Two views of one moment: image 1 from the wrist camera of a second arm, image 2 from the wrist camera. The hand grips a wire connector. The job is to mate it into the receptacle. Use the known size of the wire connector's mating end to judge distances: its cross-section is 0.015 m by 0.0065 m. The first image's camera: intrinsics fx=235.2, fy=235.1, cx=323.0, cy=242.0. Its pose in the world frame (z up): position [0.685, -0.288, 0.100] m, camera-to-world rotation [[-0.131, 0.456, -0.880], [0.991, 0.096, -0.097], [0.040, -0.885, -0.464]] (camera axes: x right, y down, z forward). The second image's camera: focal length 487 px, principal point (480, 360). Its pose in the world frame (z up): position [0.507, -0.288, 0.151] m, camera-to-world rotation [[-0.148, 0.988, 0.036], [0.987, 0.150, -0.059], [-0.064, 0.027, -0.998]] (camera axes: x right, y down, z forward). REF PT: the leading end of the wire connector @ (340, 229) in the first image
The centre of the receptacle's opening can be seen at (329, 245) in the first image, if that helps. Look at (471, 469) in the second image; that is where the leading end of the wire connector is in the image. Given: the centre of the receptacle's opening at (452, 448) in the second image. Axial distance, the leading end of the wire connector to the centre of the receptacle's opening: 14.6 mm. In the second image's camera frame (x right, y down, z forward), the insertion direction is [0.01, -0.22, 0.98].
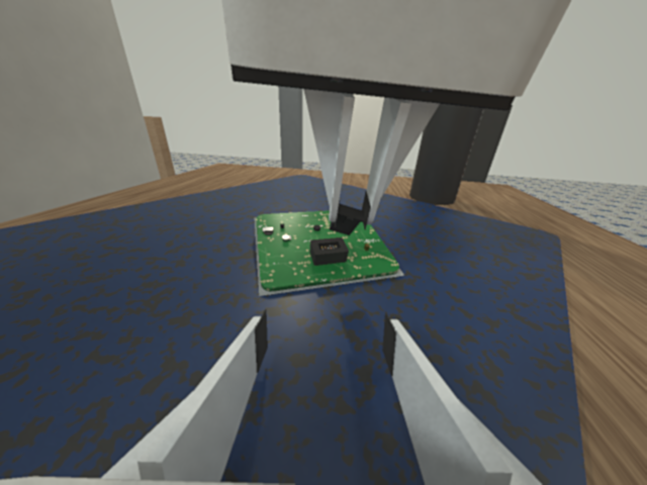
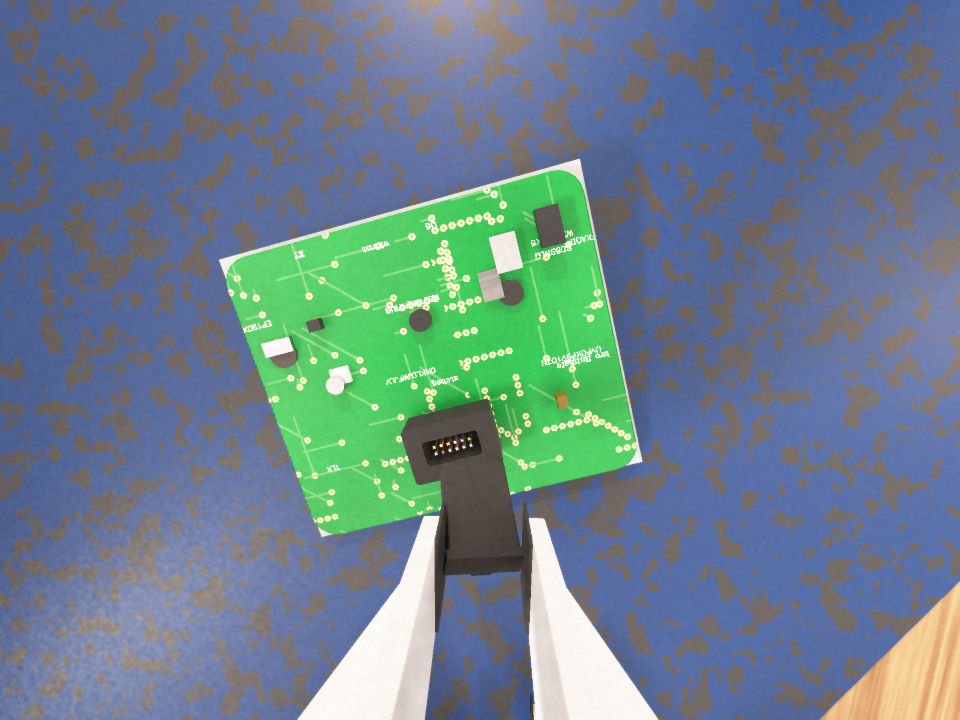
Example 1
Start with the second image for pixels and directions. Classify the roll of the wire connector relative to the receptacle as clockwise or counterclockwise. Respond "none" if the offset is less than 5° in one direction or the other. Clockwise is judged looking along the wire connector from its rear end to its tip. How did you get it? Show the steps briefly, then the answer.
Across its tip, its midline runs from (440, 469) to (501, 469)
Matched to the receptacle, that would run from (442, 476) to (501, 462)
So it's rolled about 22° clockwise
Answer: clockwise
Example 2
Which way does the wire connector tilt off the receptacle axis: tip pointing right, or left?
left
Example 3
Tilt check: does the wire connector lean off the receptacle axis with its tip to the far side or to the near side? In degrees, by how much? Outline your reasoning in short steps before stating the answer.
Tip at (471, 469)
20 mm back along its center line: (482, 547)
If it were straight, that would be at (468, 512)
The difference has a component of 39.8 px to the far side
At about 4.33 px/mm, that's 39.8 / 4.33 = 9.2 mm
Its rear end leans asin(9.2 / 20) = 27° that way, so its tip points to the near side
Answer: near side, 27°
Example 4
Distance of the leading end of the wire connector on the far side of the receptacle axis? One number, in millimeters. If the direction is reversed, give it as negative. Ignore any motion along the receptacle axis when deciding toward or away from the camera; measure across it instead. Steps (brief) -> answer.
The second image: tip at (471, 469), receptacle at (452, 448)
The first image: tip at (340, 229), receptacle at (329, 245)
Let g be the gap along the axis, d the offset away from the second image's camera, and s the offset to the right in the second image
s ≈ 5.6 mm
In the second image it looks 4.1 mm out along the axis: 0.39 g + 0.92 d - 0.05 s = 4.1
In the first image it looks 12.2 mm out along the axis: 0.78 g - 0.63 d - 0.01 s = 12.2
Solving: g = 14.6 mm, d = -1.4 mm
Answer: -1.4
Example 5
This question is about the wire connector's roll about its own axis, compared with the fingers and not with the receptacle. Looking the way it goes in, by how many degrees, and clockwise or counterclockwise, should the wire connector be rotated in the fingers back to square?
It should be rotated 9° counterclockwise back to square.
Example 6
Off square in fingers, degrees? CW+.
+9°
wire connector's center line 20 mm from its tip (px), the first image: (349, 215)
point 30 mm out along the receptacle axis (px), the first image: (334, 209)
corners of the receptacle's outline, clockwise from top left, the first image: (317, 243), (338, 241), (341, 247), (320, 249)
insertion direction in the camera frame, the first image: [-0.09, 0.78, 0.62]
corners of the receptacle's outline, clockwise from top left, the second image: (421, 443), (476, 429), (483, 453), (428, 466)
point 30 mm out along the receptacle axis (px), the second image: (442, 504)
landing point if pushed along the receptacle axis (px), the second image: (473, 446)
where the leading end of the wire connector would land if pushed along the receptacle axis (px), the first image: (337, 245)
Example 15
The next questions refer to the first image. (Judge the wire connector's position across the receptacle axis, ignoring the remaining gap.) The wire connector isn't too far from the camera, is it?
Yes, it is.
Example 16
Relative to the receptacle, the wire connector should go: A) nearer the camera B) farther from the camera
A
